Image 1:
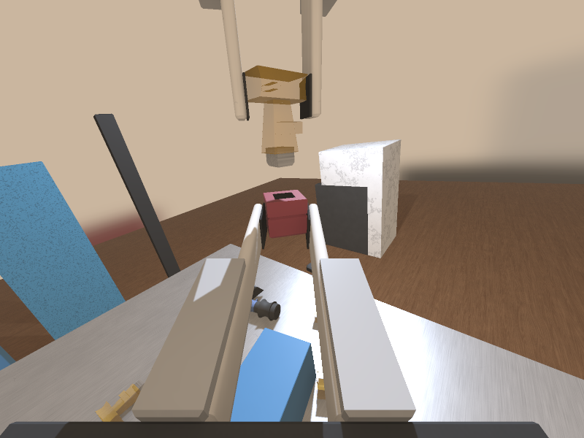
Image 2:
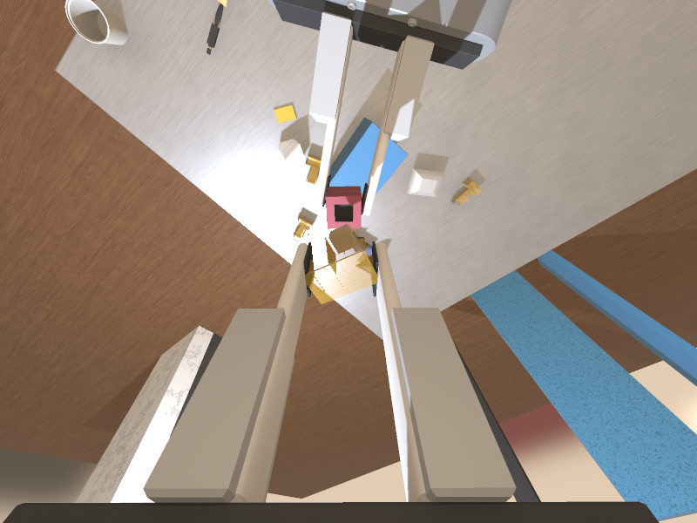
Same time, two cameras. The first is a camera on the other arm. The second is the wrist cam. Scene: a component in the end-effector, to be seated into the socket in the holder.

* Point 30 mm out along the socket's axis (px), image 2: [343, 232]

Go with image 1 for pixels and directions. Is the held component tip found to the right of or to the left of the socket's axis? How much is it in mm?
Left, 0.7 mm
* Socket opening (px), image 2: [343, 213]
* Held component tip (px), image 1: [280, 165]

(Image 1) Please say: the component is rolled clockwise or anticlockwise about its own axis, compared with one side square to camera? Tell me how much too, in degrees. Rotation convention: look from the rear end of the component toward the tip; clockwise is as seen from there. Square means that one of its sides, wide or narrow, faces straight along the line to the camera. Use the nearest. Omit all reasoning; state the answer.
Anticlockwise, 35°
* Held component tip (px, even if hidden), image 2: [343, 234]
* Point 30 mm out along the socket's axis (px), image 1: [280, 146]
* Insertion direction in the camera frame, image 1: [0.04, 0.92, 0.38]
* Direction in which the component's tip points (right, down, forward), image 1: [0.04, 0.92, 0.38]

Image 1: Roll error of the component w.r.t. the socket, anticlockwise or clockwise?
Anticlockwise
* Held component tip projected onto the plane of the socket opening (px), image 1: [282, 192]

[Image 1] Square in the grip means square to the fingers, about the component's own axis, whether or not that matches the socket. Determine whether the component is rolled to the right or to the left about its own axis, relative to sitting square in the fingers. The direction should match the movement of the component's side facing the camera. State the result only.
Right
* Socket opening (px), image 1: [283, 195]
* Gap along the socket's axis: 17.9 mm
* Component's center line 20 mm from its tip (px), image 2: [342, 249]
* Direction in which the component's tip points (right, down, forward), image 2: [0.00, -0.55, 0.83]
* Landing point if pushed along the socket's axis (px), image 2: [343, 222]

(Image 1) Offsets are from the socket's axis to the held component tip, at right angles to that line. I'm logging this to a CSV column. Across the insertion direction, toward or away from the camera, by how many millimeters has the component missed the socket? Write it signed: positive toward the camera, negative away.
-7.2

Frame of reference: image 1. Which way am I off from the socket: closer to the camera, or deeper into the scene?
Deeper into the scene.
